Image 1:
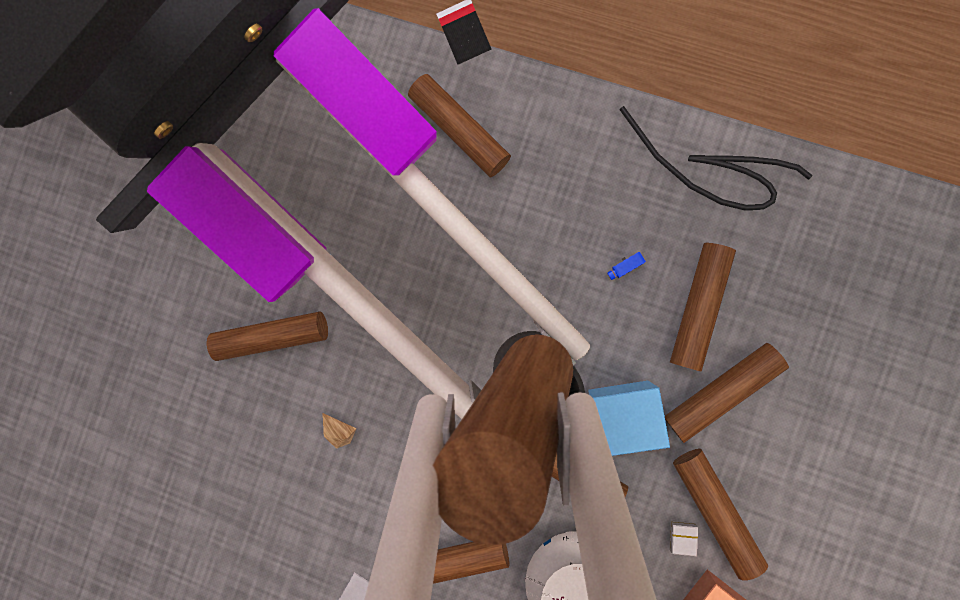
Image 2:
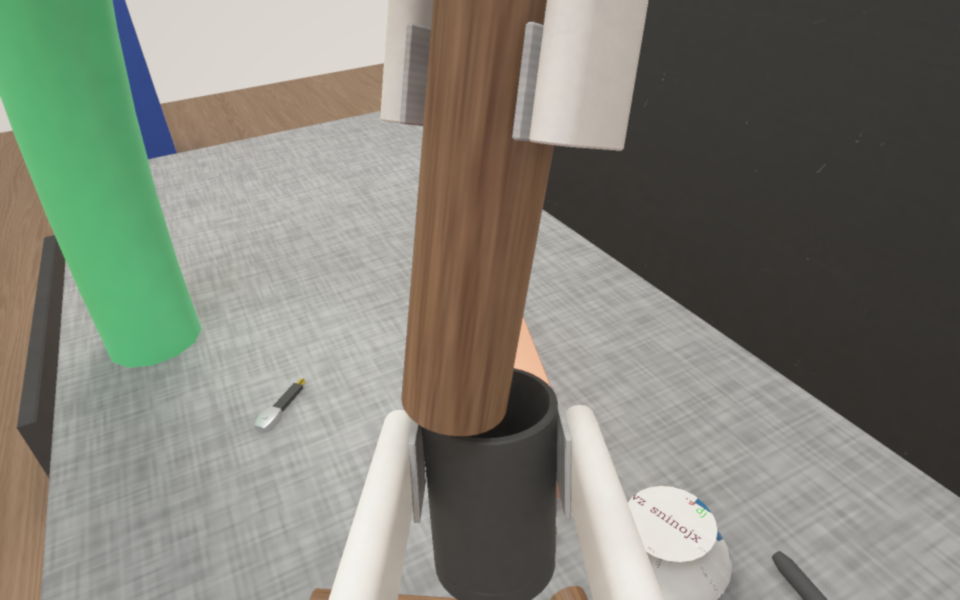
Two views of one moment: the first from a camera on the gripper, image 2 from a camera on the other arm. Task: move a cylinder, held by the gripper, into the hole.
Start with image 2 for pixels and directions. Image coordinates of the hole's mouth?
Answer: (488, 400)

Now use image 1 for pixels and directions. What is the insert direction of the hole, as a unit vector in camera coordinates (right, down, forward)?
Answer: [0.04, -0.09, 1.00]

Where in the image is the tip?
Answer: (538, 368)

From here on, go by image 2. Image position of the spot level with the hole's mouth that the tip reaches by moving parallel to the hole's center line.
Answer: (455, 422)

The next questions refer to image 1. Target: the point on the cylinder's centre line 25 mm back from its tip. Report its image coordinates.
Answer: (527, 393)

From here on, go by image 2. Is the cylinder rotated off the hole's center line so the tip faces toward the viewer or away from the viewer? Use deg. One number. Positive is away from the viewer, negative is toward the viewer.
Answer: 4

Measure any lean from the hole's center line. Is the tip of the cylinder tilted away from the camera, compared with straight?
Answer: Yes

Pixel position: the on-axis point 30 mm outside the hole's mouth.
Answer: (482, 265)

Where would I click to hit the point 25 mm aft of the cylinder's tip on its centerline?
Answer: (469, 286)

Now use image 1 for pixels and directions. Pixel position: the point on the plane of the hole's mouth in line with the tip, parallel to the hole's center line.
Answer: (537, 365)

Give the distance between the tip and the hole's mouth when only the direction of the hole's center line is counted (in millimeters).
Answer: 5.1

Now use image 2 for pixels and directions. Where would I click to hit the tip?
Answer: (454, 400)

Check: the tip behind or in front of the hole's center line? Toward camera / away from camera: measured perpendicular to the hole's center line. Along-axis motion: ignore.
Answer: In front

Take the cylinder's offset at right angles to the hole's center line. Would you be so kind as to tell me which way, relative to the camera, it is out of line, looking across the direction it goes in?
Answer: Toward the camera

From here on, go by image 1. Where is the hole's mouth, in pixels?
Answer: (538, 397)

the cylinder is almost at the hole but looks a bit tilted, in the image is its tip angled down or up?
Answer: its tip is angled up.

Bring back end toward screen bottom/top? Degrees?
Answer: Toward screen top, 4°
